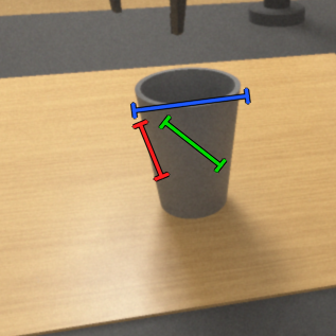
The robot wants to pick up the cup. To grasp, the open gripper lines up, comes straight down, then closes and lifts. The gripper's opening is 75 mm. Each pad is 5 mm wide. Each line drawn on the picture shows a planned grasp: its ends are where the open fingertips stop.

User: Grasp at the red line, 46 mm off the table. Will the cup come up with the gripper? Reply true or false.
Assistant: false
